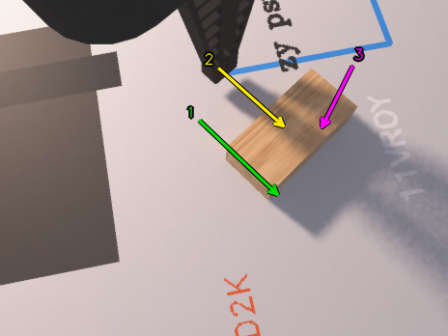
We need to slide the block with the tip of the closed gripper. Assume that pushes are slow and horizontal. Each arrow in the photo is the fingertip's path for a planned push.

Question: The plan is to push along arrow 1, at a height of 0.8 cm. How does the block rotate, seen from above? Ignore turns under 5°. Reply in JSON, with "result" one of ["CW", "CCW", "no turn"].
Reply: {"result": "CCW"}
